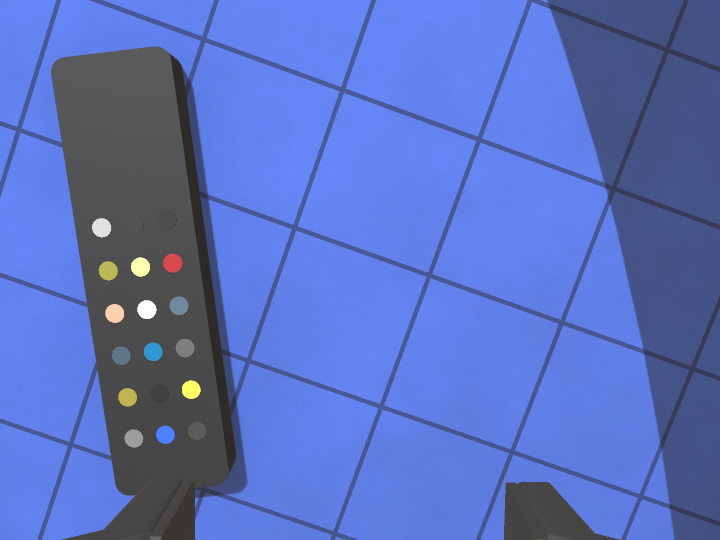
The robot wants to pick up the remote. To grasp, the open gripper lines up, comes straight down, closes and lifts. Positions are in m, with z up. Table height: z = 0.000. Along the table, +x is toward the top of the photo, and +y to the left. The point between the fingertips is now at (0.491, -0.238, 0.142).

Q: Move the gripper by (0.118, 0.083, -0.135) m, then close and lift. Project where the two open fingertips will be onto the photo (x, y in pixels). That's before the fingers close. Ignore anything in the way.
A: (43, 56) and (213, 59)

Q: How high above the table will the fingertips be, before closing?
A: 0.007 m

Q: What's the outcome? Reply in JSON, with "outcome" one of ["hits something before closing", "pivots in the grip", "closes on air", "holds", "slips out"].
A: {"outcome": "holds"}
